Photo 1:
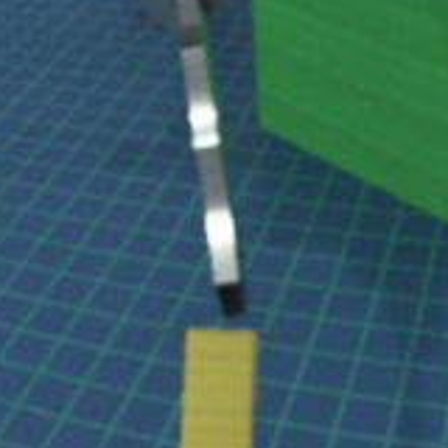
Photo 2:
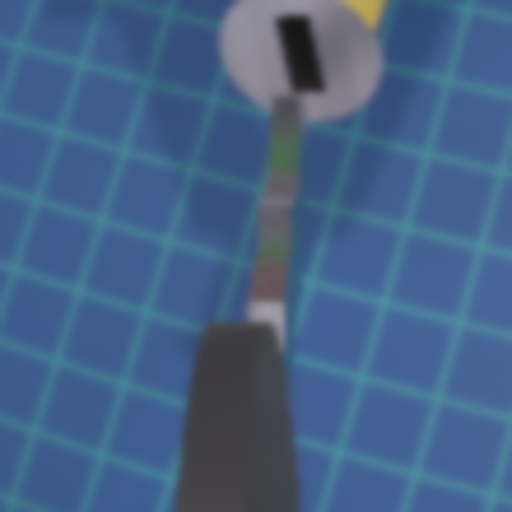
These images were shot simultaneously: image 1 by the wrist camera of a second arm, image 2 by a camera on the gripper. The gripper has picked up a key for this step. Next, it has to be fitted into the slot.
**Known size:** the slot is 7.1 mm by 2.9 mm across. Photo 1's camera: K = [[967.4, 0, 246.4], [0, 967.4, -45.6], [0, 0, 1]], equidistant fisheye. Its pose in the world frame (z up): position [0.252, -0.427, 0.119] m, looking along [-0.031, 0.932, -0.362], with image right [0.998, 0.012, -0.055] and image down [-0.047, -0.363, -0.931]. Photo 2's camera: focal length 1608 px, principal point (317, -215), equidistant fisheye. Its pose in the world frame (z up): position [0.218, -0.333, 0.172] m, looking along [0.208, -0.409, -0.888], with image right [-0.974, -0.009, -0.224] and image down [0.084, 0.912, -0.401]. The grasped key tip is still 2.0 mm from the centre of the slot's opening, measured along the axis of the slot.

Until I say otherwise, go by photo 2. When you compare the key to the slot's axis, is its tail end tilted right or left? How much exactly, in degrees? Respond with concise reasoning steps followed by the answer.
Tip at (292, 105)
30 mm back along its center line: (267, 383)
If it were straight, that would be at (176, 389)
The difference has a component of 80.6 px right
At about 16.58 px/mm, that's 80.6 / 16.58 = 4.9 mm
Its tail end leans asin(4.9 / 30) = 9° that way, so its tip points left
Final answer: right, 9 degrees
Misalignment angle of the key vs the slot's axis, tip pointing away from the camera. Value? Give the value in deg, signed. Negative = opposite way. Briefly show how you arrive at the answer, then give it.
If it were straight, the key would be seen about 39° from end-on
It's seen about 34° from end-on
Its tail end leans 39 - 34 = 5° toward the camera, so its tip points away from the camera
Final answer: +5
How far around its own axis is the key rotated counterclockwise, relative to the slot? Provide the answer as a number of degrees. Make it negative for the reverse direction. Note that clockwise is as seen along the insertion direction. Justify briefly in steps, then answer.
Across its tip, its midline runs from (277, 105) to (306, 104)
Matched to the slot, that would run from (278, 107) to (306, 103)
So it's rolled about 6° clockwise
Final answer: -6
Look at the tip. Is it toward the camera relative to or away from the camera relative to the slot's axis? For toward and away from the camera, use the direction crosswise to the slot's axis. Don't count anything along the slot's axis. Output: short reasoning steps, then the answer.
Photo 2: tip at (292, 105), slot at (300, 54)
Photo 1: tip at (236, 316), slot at (224, 334)
Let g be the gap along the axis, d the offset away from photo 2's camera, and s the offset to the right in photo 2
s ≈ 0.9 mm
In photo 2 it looks 3.8 mm out along the axis: 0.61 g + 0.79 d = 3.8
In photo 1 it looks 1.8 mm out along the axis: 1.0 g - 0.07 d - 0.04 s = 1.8
Solving: g = 2.1 mm, d = 3.2 mm
Final answer: away
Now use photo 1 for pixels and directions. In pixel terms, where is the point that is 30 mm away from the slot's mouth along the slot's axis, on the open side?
(239, 26)
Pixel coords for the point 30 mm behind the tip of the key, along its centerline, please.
(192, 23)
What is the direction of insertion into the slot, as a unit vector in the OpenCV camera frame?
[-0.04, 0.89, -0.45]
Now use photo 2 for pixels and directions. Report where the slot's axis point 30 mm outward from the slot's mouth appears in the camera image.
(185, 329)
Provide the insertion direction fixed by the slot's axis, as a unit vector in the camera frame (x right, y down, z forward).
[0.22, -0.42, 0.88]
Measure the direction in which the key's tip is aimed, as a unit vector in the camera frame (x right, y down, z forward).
[0.04, -0.39, 0.92]
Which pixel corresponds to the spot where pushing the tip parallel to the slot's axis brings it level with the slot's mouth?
(298, 89)
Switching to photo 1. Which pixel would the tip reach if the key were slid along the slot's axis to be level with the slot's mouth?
(235, 337)
